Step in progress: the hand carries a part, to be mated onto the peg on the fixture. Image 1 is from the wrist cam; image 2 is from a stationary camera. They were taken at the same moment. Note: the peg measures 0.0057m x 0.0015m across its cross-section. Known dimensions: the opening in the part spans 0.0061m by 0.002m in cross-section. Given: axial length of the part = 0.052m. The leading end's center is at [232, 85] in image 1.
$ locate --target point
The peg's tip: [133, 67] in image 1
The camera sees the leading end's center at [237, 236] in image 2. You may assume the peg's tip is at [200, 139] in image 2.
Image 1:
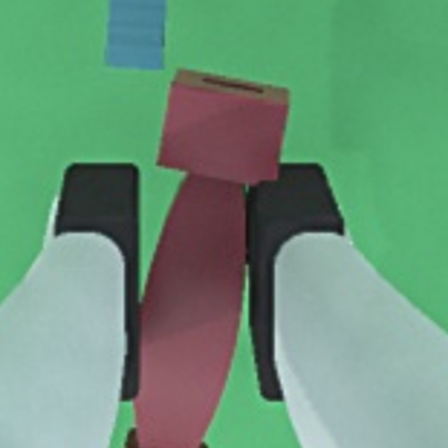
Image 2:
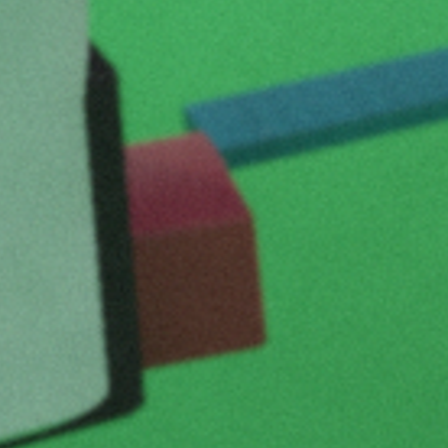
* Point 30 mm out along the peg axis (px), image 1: [117, 359]
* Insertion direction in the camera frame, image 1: [0.06, -0.99, -0.12]
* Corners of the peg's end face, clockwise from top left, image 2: [181, 104], [216, 150], [218, 175], [183, 129]
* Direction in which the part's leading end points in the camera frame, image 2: [0.91, -0.16, 0.38]
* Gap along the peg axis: 1.4 mm
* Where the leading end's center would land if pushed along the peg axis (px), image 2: [263, 230]
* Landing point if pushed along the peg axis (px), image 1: [233, 71]

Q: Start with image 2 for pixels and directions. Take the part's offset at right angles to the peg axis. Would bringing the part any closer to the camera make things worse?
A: Yes

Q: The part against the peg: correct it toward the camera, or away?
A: away

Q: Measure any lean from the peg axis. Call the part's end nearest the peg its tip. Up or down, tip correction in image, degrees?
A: Up 3°

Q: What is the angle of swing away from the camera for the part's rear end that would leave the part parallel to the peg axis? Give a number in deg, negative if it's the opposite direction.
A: -6

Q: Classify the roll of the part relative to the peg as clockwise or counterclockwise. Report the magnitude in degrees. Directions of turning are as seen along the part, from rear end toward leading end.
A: Counterclockwise, 6 degrees

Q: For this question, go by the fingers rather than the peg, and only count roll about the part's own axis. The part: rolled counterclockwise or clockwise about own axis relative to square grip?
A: Counterclockwise
